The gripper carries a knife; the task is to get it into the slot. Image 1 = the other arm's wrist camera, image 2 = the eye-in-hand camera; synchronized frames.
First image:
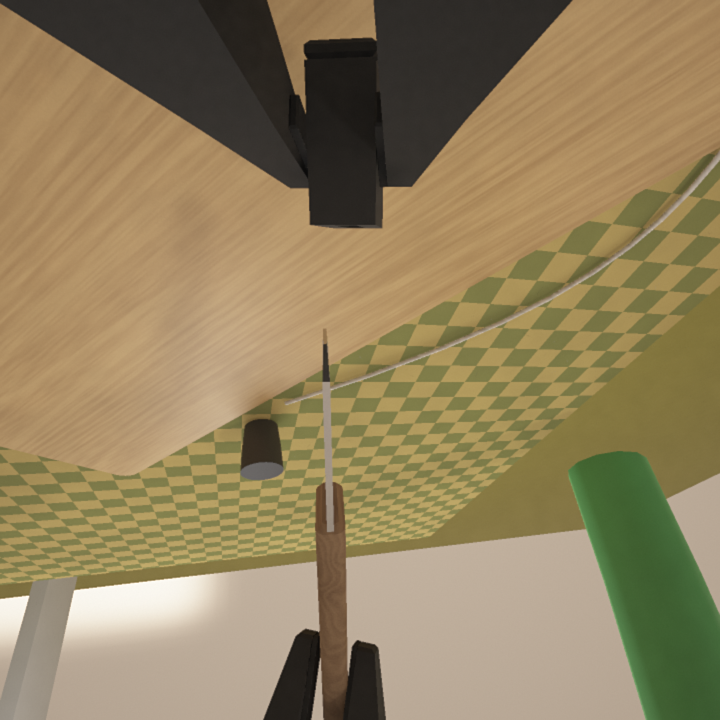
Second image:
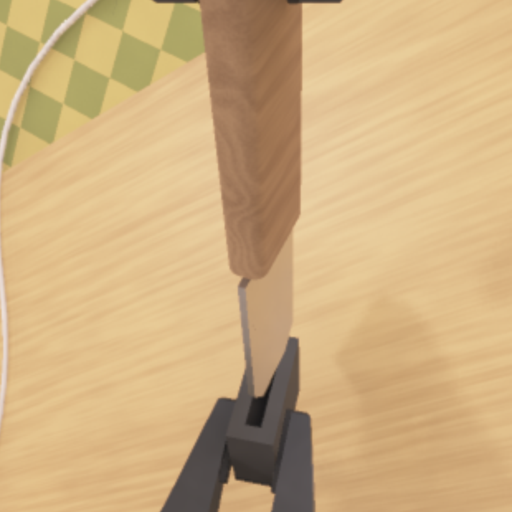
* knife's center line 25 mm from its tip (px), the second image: (269, 318)
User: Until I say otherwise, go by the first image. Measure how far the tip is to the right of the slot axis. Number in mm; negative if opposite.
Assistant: -7.7
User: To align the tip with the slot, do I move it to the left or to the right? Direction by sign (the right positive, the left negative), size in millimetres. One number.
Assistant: 7.7
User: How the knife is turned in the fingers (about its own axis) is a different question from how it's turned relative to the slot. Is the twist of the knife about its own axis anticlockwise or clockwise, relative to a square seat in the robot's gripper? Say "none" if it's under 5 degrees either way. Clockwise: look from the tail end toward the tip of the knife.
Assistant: clockwise
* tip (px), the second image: (272, 372)
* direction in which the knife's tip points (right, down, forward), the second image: [0.02, 0.62, 0.78]
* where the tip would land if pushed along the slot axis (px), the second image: (275, 417)
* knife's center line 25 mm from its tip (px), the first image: (327, 420)
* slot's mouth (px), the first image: (352, 227)
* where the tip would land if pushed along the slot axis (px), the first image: (322, 226)
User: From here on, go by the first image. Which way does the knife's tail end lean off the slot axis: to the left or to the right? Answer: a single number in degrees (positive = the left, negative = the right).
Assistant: 0
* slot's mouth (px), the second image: (264, 384)
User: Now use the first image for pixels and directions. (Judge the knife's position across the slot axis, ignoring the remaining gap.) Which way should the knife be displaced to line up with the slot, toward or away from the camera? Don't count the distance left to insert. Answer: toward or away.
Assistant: away
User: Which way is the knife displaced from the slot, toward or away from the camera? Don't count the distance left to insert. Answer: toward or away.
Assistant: toward
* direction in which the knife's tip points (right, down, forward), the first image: [0.00, -0.95, -0.32]
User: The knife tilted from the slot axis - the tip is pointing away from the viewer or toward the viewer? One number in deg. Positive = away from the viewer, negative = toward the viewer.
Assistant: -2
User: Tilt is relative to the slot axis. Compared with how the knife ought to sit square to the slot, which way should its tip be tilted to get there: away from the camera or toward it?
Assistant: Away from the camera
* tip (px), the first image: (324, 335)
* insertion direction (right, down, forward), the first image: [0.00, -0.96, -0.28]
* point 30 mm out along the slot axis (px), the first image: (352, 335)
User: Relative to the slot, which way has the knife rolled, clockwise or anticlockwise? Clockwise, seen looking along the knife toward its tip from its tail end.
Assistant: clockwise
